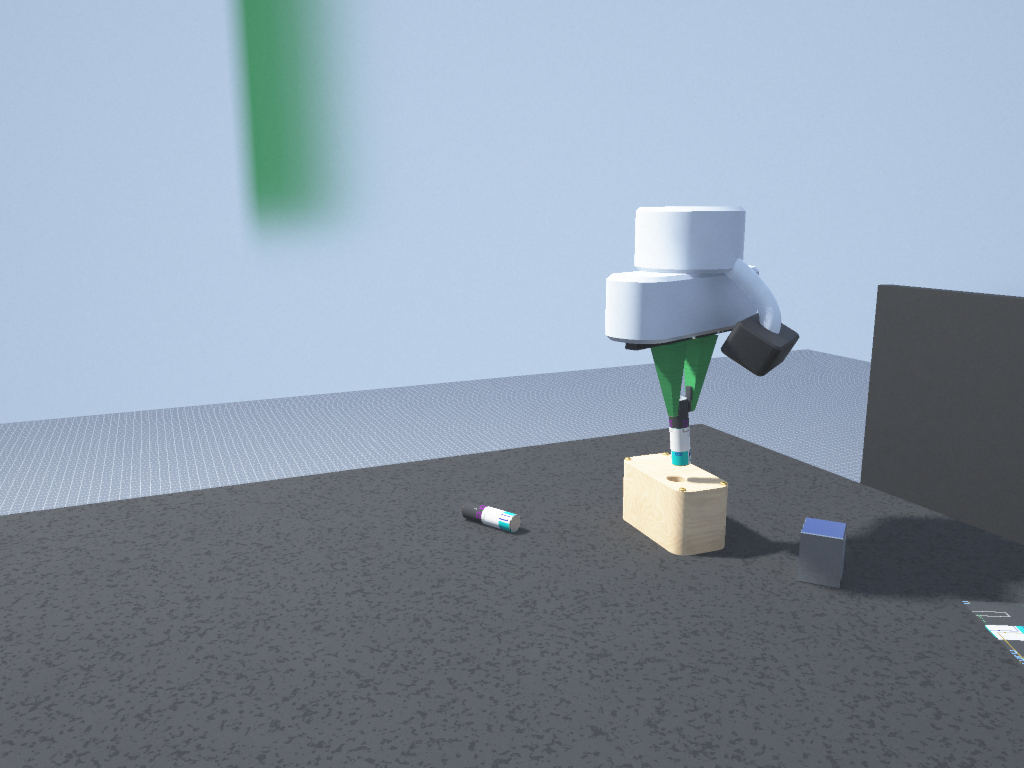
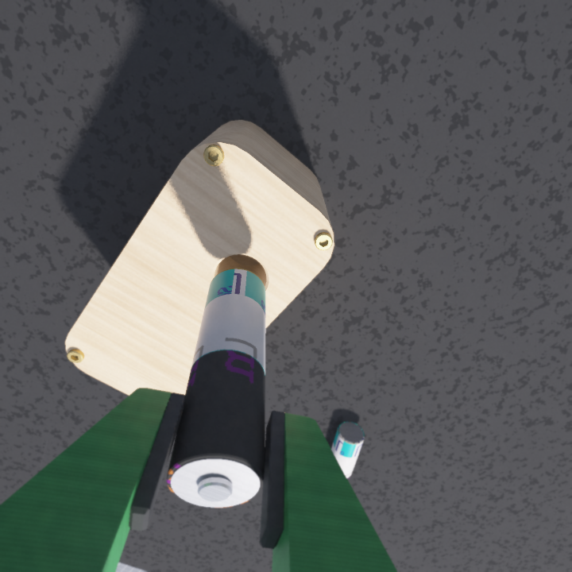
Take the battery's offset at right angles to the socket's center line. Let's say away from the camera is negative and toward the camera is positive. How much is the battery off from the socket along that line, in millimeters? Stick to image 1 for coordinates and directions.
+2 mm

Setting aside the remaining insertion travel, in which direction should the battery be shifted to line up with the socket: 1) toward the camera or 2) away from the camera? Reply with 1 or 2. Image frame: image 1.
2

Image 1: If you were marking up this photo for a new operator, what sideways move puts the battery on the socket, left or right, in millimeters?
Left, 3 mm

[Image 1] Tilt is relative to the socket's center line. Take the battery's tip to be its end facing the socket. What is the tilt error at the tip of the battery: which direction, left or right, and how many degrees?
Right, 5°

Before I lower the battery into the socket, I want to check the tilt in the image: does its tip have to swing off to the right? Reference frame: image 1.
No
